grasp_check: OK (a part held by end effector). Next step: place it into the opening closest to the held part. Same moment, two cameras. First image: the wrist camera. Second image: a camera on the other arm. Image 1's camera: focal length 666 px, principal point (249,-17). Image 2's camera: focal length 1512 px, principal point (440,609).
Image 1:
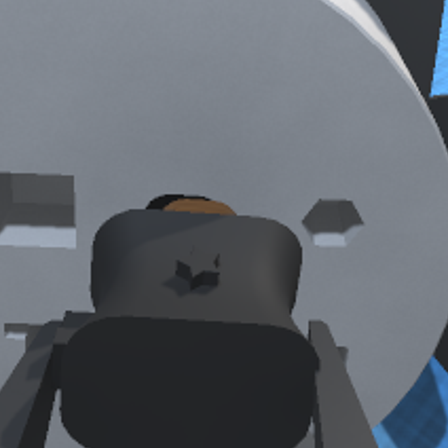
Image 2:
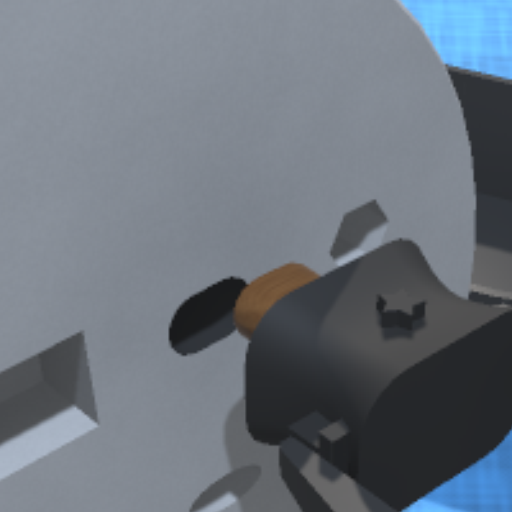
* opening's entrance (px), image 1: (183,217)
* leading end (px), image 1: (199,220)
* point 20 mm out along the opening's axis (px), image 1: (173,285)
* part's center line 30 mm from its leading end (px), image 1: (192,345)
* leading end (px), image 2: (270,298)
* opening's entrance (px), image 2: (210,316)
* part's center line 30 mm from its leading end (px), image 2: (408,388)
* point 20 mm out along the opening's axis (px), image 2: (292,375)
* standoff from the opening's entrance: 1.07 cm
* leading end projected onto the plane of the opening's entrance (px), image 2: (226,267)
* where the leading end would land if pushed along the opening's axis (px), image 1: (202,188)
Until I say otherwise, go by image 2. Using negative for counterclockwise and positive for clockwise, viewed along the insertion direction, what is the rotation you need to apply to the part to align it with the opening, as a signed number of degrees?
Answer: -3°
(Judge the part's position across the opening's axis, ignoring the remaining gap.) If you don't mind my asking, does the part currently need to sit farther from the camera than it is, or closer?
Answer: farther
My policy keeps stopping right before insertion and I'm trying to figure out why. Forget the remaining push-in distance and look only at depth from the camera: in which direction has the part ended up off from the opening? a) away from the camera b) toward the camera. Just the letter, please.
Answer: b
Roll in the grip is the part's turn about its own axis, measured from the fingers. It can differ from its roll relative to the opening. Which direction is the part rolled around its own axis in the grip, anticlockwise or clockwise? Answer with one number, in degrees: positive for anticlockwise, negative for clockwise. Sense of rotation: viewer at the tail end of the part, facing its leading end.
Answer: -6
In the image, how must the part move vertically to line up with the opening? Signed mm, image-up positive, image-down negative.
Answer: -7.8 mm
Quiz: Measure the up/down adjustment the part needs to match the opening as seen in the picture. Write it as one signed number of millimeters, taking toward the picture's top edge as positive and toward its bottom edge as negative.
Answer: -7.8 mm
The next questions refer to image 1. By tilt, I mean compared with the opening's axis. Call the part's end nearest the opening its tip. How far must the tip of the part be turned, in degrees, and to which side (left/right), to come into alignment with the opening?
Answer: 2 degrees, right
